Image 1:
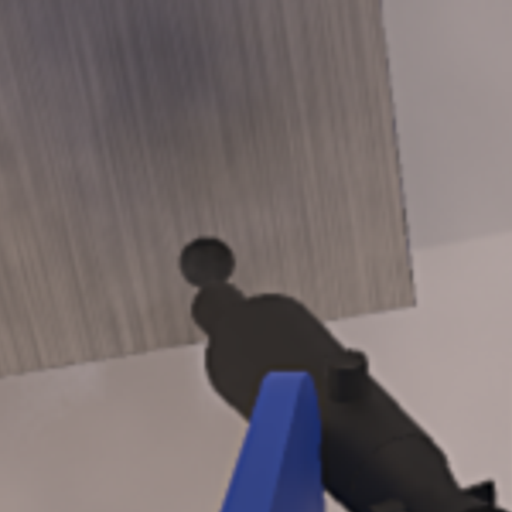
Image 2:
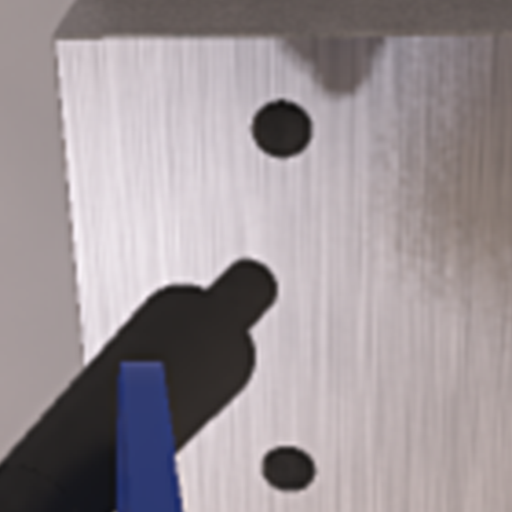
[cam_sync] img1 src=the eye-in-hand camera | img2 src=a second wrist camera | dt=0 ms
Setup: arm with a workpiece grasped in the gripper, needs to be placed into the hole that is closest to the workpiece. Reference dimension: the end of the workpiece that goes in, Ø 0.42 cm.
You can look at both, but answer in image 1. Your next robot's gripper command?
Tilt the workpiece's back end 16.3 degrees to the left, pivoting on its tip. Shift the workpiece 4.2 mm further from the camera. Then guide it straight in.
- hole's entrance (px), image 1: (207, 263)
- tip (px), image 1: (216, 306)
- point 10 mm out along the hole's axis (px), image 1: (217, 312)
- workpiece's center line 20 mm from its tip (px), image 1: (324, 411)
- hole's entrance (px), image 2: (282, 129)
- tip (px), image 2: (252, 284)
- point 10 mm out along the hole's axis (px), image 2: (265, 181)
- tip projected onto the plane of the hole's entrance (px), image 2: (283, 180)
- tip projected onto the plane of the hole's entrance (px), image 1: (198, 217)
